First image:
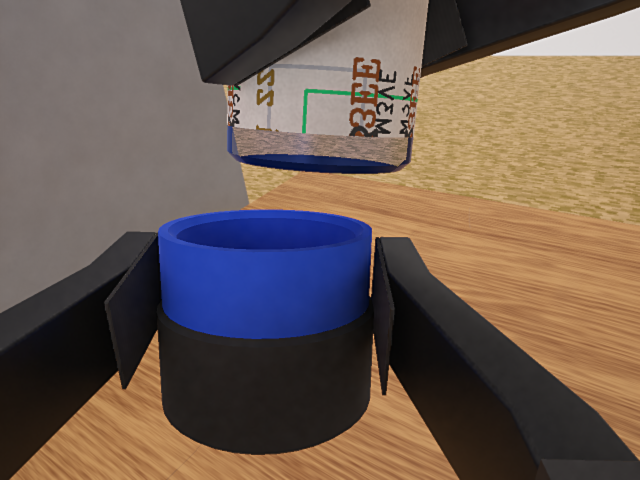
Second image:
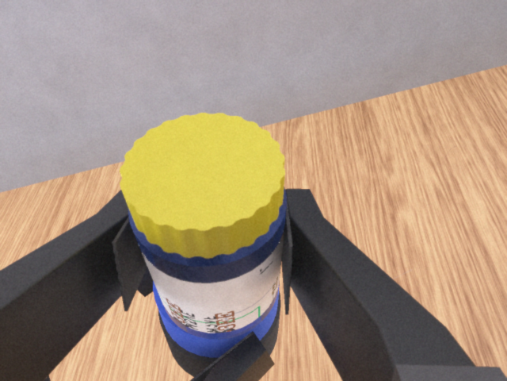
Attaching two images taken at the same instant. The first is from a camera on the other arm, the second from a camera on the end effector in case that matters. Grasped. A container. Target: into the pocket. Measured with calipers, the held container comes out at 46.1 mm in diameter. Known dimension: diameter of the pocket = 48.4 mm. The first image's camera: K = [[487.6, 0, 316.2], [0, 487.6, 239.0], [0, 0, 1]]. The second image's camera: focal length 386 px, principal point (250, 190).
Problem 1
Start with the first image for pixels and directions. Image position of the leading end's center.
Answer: (318, 162)

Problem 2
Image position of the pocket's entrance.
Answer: (267, 226)

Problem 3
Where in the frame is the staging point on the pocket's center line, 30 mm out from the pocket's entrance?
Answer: (267, 113)

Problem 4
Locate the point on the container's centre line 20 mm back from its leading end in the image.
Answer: (323, 80)

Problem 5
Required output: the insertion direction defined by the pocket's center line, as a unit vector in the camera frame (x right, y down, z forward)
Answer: [-0.02, 0.97, 0.22]

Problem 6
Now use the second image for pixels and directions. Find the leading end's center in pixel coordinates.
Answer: (220, 282)

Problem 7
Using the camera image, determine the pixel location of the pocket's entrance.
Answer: (216, 276)

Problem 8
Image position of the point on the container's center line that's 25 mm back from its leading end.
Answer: (215, 247)

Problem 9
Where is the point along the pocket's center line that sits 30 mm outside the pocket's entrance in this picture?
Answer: (211, 235)

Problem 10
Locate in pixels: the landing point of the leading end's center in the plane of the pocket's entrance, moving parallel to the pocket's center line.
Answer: (223, 304)

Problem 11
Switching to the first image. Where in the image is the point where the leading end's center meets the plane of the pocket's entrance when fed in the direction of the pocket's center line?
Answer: (317, 231)

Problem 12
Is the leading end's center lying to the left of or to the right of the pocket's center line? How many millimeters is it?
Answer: 13.4 mm right

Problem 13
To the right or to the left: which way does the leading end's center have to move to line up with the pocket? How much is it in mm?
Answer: 13.4 mm left

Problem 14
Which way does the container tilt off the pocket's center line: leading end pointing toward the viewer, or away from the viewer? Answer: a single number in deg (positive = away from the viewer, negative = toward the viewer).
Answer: 2

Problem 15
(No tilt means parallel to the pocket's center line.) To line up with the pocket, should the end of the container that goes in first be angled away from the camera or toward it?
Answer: toward

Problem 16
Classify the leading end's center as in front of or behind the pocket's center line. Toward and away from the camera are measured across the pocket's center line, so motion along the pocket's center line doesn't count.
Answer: In front

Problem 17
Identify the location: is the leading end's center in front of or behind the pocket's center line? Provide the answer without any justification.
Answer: In front

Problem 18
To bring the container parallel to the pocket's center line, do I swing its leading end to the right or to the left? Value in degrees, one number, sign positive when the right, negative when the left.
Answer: 2
